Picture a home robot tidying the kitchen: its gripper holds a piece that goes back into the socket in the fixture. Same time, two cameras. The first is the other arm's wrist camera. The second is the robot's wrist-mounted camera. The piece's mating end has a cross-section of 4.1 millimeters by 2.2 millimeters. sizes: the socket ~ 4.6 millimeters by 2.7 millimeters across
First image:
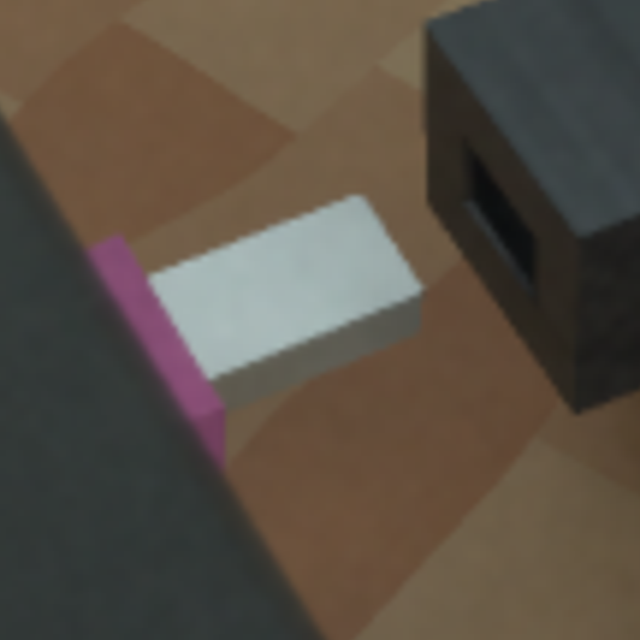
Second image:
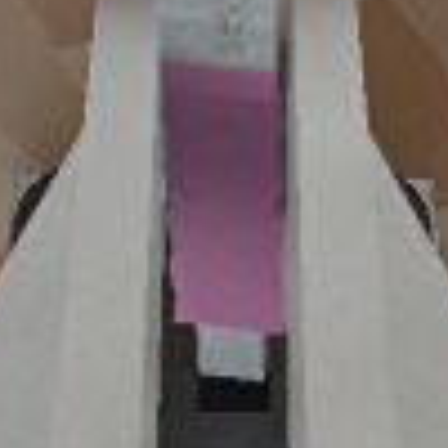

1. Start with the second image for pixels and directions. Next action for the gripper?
Turn the piece 7° counterclockwise, as seen from its back end. Then slide it straight in.

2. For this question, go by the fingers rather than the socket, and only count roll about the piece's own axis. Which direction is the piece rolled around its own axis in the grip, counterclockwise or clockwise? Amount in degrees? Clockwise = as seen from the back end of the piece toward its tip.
7° clockwise
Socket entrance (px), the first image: (498, 219)
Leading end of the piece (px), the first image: (391, 262)
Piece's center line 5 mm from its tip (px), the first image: (244, 322)
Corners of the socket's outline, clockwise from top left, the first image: (464, 142), (533, 239), (533, 297), (465, 201)
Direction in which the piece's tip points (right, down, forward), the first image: [0.84, -0.37, 0.40]
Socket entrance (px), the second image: (234, 389)
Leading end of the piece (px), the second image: (234, 360)
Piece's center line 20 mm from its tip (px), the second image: (228, 189)
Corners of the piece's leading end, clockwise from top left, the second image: (205, 340), (267, 347), (263, 381), (200, 373)
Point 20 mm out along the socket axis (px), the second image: (237, 224)
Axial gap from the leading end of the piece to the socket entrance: 0.37 cm
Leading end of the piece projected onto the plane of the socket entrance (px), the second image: (233, 389)
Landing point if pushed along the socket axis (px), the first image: (499, 221)
